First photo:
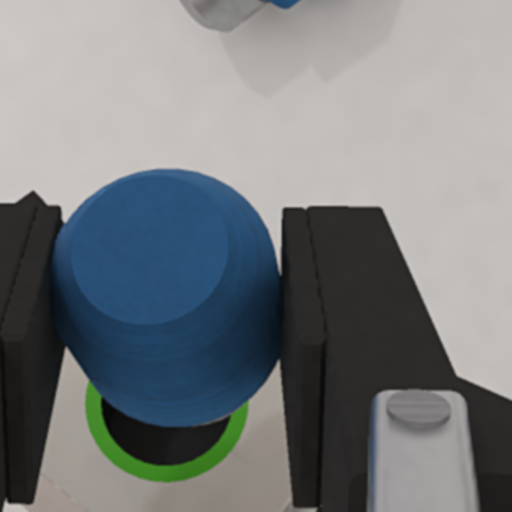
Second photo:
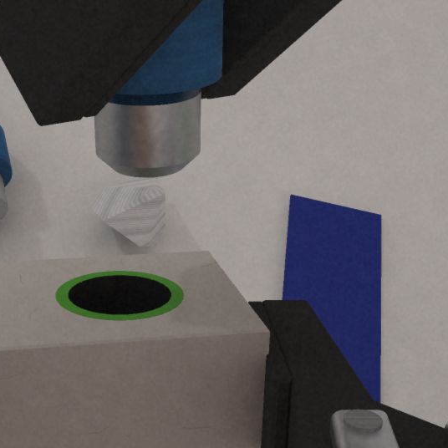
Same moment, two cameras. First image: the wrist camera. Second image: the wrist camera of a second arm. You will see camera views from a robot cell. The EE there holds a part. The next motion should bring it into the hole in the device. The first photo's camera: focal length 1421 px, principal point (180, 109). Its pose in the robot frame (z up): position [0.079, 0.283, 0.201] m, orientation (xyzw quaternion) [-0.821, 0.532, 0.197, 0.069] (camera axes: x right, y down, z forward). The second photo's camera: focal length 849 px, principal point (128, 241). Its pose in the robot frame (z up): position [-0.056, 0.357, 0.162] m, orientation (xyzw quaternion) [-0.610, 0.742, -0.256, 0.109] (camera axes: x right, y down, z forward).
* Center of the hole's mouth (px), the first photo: (166, 400)
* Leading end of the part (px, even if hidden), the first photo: (196, 359)
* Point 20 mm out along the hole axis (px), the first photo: (159, 344)
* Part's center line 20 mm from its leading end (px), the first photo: (171, 301)
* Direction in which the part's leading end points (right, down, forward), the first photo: [0.13, 0.45, 0.89]
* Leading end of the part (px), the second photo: (148, 164)
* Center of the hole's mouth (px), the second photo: (119, 294)
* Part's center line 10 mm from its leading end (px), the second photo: (147, 101)
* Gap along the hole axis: 20.8 mm
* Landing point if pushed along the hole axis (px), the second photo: (147, 290)
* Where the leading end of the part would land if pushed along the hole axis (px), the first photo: (200, 416)

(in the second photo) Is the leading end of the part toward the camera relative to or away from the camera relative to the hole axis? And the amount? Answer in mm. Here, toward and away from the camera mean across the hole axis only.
1.7 mm away

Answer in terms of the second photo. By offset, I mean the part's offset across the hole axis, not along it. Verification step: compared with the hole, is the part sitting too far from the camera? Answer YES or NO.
YES

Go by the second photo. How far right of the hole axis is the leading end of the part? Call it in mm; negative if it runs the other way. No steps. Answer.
+4.4

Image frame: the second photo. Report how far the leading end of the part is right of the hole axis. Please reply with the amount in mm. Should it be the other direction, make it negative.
+4.4

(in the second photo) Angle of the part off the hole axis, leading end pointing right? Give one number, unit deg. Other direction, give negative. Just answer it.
+2

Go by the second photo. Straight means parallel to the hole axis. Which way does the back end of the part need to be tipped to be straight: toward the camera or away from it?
The back end needs to be tipped away from the camera.

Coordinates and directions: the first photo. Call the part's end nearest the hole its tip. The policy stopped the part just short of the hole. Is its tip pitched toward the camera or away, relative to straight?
Its tip is pitched away from the camera.

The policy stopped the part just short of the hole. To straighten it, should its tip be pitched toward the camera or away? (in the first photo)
Its tip should be pitched toward the camera.
